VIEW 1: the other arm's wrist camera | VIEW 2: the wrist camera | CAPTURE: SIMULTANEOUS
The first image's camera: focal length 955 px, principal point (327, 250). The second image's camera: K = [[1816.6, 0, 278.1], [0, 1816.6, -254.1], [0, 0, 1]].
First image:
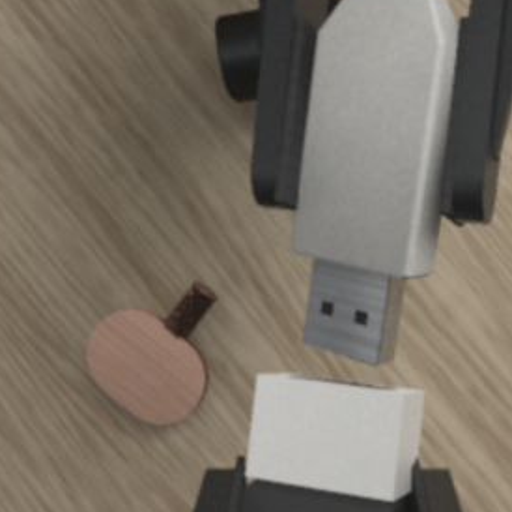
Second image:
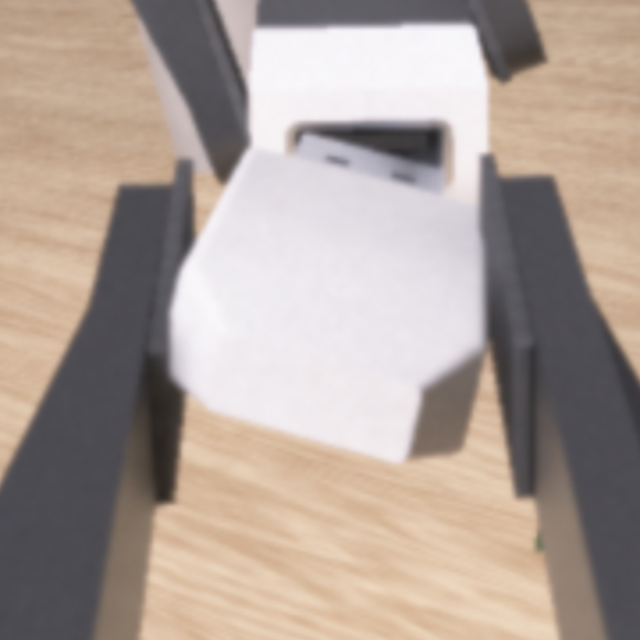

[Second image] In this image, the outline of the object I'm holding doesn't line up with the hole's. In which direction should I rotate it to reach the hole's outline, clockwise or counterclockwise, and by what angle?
Counterclockwise, 14°.
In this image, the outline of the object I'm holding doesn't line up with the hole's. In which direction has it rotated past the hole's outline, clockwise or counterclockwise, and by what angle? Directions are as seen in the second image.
Clockwise, 14°.
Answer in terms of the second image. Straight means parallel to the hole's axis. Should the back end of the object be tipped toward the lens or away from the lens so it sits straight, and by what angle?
Away from the lens, 12°
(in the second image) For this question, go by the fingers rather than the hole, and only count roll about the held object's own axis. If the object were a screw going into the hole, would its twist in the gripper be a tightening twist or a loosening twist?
It would be a tightening twist of 15 degrees.
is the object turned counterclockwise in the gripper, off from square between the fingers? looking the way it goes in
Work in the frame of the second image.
no
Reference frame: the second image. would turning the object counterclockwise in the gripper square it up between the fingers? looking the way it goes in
yes
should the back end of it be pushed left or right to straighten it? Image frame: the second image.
right
